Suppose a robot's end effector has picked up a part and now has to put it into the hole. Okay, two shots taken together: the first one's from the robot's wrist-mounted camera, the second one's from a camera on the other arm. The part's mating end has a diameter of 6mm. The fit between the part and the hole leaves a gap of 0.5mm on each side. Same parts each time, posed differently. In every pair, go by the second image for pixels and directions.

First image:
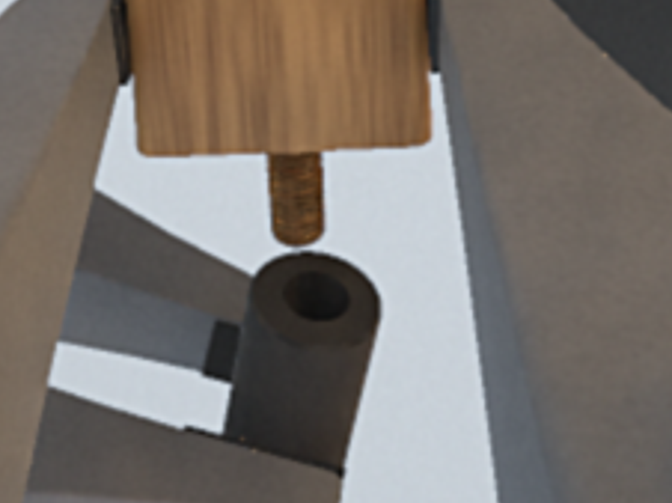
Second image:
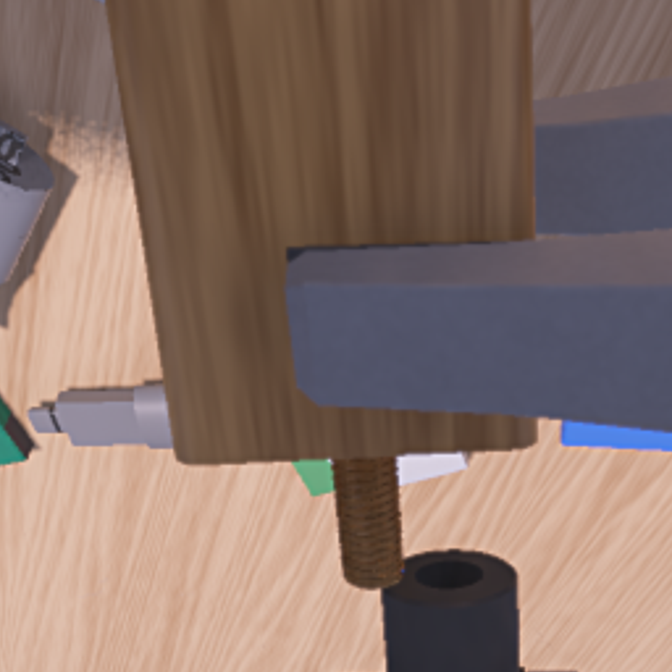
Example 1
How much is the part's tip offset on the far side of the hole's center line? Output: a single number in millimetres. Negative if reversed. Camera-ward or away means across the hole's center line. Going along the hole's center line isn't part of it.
-2

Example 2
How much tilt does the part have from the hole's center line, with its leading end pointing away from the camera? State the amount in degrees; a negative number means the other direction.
+12

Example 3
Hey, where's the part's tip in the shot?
(373, 573)

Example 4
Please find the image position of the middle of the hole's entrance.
(449, 574)

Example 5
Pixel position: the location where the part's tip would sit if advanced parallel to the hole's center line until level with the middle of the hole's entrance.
(374, 589)

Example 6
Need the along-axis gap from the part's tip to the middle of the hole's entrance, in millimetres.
2 mm

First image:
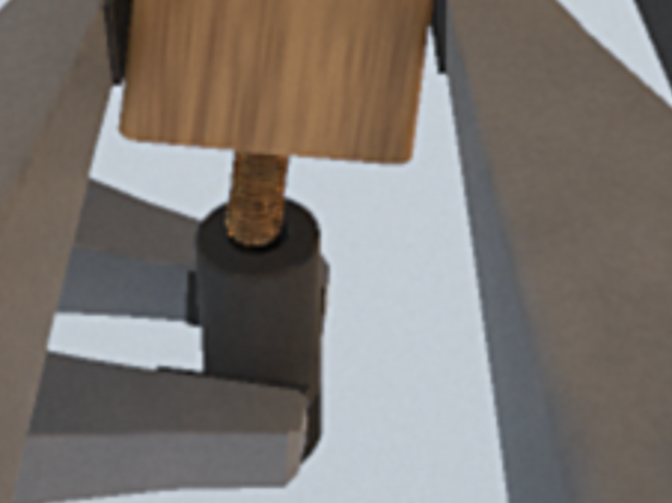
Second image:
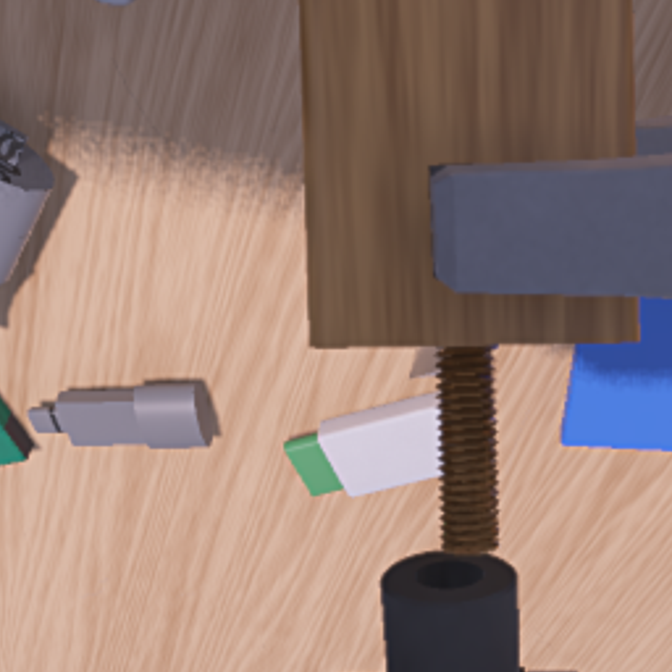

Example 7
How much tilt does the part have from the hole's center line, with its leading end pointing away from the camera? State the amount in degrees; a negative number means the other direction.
-8

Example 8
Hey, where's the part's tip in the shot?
(470, 548)

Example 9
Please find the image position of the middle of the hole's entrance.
(449, 574)

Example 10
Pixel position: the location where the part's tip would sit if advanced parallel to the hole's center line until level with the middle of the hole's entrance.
(471, 574)

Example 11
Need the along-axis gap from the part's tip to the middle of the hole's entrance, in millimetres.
3 mm

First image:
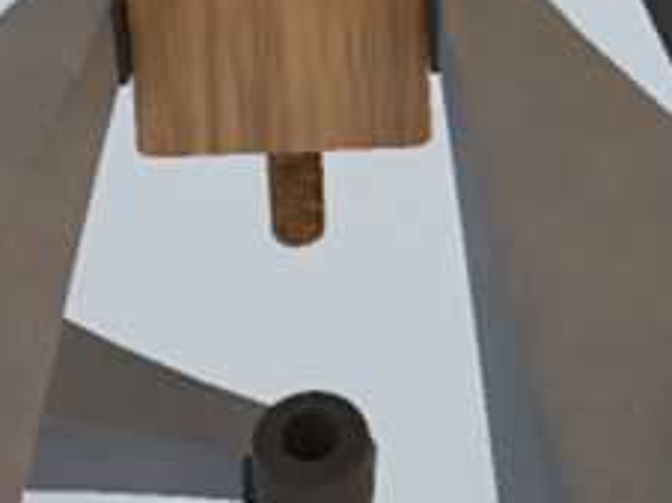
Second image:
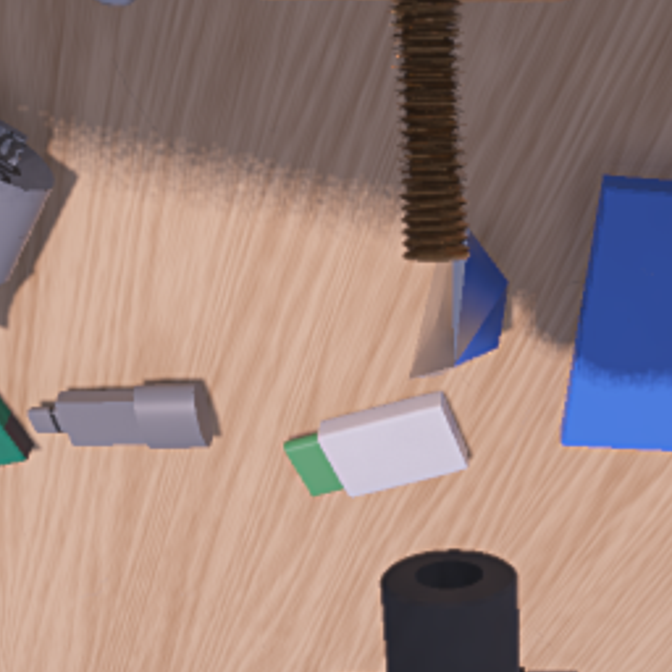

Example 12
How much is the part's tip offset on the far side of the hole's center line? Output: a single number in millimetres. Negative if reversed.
0

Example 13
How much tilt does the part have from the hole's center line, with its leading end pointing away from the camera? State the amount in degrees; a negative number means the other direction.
0

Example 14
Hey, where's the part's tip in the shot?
(436, 258)

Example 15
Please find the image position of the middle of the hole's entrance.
(449, 574)

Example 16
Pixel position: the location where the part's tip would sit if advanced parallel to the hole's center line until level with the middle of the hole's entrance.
(449, 574)

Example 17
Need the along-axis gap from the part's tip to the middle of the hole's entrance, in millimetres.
30 mm
